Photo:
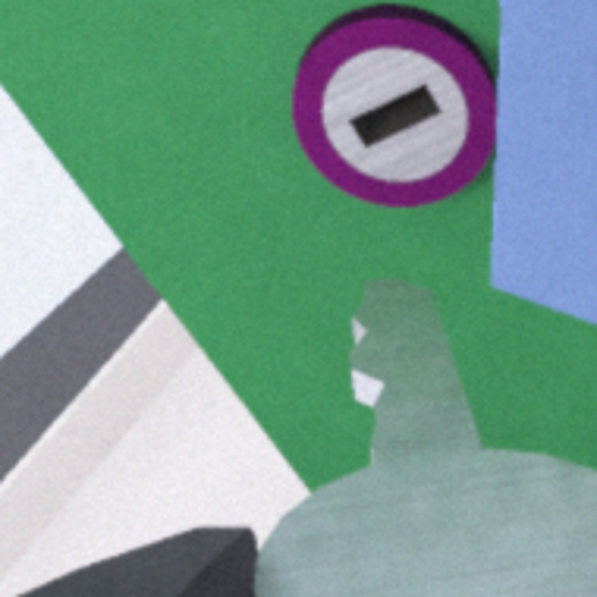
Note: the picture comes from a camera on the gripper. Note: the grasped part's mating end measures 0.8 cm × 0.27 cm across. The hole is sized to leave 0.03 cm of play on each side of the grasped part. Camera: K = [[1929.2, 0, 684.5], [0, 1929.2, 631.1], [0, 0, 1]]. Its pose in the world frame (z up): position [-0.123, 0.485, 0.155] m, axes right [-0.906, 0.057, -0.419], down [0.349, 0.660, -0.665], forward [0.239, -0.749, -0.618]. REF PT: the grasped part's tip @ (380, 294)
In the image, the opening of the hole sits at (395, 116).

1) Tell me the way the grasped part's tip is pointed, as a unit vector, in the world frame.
[0.21, -0.98, 0.02]
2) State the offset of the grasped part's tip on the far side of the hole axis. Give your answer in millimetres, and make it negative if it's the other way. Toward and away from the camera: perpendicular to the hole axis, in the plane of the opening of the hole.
0
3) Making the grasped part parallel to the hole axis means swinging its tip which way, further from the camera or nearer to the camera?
nearer
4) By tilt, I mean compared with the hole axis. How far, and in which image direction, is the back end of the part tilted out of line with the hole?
10° to the right
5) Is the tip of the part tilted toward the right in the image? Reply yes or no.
no
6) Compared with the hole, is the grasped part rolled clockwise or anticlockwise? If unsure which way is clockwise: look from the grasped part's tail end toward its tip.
clockwise
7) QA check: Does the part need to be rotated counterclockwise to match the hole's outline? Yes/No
Yes
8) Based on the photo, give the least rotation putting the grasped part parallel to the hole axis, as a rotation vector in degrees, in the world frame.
[1, 0, -12]
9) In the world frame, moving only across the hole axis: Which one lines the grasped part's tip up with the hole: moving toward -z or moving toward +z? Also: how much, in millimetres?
0 mm
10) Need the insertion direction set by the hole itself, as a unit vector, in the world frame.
[0.00, -1.00, 0.00]
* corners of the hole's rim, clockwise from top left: (347, 120), (425, 83), (442, 112), (365, 148)
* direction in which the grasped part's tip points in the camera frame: [-0.25, -0.59, 0.77]
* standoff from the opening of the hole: 33 mm
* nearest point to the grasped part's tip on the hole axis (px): (373, 296)
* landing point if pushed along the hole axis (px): (401, 113)
